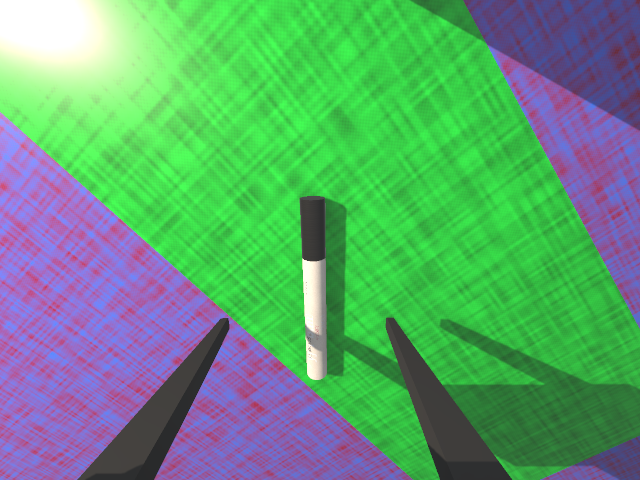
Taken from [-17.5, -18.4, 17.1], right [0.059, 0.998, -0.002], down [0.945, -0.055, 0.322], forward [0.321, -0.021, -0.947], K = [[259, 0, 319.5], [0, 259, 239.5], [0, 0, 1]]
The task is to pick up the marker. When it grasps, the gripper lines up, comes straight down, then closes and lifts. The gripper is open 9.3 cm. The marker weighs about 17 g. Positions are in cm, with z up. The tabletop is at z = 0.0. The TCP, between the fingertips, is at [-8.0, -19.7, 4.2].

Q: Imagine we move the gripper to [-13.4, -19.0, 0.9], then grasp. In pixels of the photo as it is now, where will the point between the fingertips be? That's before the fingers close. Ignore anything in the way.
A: [313, 219]

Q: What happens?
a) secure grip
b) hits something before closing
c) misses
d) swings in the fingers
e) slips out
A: a

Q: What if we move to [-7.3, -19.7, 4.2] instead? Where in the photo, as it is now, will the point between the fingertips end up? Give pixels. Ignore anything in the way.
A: [308, 332]

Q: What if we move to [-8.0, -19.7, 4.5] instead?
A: [307, 326]
